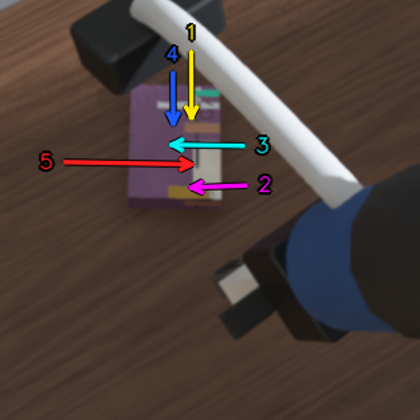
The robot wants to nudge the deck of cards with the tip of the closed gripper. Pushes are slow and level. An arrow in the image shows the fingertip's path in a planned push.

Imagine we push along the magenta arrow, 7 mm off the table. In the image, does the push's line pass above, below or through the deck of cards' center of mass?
Below it

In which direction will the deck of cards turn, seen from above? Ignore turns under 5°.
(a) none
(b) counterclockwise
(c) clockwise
c
